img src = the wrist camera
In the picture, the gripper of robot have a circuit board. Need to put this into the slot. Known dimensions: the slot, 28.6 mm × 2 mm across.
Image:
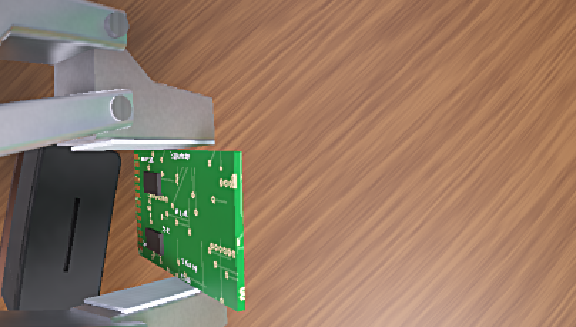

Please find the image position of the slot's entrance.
(71,235)
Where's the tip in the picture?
(138,201)
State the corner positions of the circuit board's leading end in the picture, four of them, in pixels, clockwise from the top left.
(133,148), (139,148), (143,253), (138,253)
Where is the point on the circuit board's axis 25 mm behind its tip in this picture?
(174,213)
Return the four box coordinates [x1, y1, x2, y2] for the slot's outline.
[63, 197, 80, 272]
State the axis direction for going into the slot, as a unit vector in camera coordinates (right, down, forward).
[-0.51, 0.04, 0.86]
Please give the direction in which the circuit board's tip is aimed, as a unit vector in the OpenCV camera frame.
[-0.49, -0.04, 0.87]
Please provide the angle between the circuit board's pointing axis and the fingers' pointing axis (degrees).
68
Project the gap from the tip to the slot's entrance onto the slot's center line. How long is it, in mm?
Hard to tell when looking along the axis: roughly 53 to 74 mm. A side view would settle it.
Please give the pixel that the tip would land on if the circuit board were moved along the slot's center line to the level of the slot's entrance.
(83,198)
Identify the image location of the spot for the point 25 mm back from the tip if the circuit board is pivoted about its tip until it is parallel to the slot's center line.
(175,203)
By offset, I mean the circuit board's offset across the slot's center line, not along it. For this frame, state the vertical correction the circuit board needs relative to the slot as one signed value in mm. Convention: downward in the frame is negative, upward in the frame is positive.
-14 mm
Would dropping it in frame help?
Yes
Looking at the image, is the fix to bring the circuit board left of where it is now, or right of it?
The fix is to bring it left.
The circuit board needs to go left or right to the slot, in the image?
Left
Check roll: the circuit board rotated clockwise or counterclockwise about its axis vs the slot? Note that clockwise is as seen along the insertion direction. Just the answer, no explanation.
Counterclockwise
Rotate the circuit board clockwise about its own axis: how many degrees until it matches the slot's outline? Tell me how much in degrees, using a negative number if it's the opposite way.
15
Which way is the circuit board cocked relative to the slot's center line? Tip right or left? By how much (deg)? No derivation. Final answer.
1° right
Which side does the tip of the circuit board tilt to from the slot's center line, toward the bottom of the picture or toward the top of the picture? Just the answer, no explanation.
Up
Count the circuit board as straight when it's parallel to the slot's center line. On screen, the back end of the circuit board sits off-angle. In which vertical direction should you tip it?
Up
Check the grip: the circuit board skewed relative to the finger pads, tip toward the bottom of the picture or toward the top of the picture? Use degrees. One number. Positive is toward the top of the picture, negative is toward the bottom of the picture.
5
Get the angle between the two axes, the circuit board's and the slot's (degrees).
5
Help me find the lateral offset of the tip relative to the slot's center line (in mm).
15
